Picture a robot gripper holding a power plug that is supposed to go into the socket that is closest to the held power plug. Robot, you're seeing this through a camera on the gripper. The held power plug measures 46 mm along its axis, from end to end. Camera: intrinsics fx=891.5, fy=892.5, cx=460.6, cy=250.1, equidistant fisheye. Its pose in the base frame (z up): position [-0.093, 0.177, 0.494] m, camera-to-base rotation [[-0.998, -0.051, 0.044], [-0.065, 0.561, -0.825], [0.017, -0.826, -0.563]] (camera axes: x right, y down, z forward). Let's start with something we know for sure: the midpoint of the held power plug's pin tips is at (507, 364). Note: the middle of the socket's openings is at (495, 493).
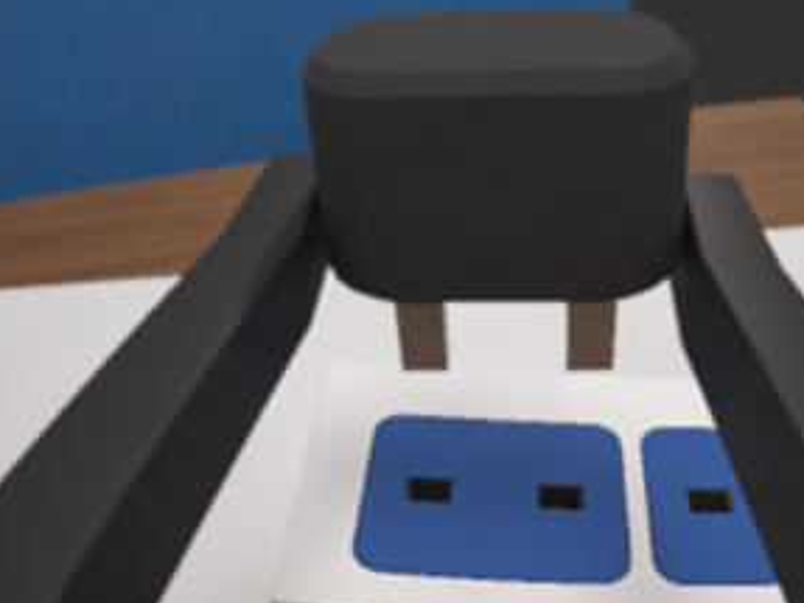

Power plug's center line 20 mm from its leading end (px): (503, 240)
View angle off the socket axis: 40°
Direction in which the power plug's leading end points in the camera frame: [0.05, 0.83, 0.55]
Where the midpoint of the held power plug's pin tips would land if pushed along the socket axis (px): (496, 521)
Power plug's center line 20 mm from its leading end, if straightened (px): (515, 241)
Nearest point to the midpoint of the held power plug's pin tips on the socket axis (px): (505, 336)

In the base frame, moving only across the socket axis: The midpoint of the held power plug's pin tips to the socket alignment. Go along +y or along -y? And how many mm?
-y, 6 mm

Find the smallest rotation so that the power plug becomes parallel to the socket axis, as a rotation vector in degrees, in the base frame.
[-1, -4, 0]

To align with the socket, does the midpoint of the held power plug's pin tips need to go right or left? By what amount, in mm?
Left, 1 mm

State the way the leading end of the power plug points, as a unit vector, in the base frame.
[-0.07, 0.01, -1.00]

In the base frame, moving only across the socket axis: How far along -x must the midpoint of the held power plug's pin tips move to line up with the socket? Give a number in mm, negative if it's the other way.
0

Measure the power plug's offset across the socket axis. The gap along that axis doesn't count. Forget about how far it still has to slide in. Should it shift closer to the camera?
No

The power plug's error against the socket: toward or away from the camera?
Toward

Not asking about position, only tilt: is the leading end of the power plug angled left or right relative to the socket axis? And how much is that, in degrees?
Right, 4°

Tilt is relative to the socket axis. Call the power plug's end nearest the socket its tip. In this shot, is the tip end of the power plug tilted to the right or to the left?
It's tilted to the right.
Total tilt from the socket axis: 4°
